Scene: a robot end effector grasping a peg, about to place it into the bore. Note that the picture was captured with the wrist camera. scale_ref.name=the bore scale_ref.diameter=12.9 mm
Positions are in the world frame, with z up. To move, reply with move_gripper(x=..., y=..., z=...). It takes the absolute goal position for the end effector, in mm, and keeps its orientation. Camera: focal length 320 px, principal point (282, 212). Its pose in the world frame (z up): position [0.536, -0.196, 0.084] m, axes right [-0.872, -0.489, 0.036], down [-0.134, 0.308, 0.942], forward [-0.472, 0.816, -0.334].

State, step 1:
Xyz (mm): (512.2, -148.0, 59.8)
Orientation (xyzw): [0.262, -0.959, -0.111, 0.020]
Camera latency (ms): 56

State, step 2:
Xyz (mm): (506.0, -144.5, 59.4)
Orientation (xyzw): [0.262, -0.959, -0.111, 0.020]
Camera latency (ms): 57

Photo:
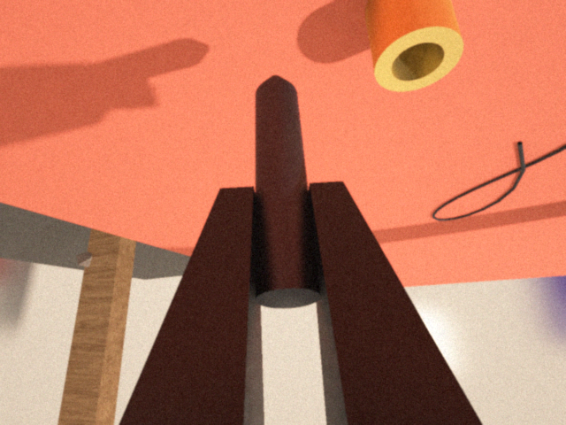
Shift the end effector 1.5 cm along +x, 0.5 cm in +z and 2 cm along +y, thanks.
move_gripper(x=521.0, y=-124.5, z=64.4)
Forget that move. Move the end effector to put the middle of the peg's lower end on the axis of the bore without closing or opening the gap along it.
move_gripper(x=474.6, y=-164.0, z=59.4)
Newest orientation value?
[0.262, -0.959, -0.111, 0.020]
